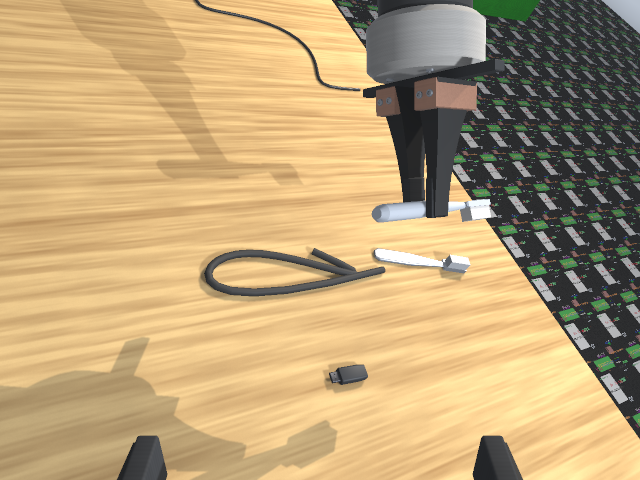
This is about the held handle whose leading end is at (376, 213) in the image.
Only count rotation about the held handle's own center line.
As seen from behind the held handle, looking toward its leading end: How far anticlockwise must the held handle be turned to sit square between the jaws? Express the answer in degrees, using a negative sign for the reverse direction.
14

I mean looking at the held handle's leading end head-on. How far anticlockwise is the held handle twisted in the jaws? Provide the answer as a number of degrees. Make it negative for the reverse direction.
14
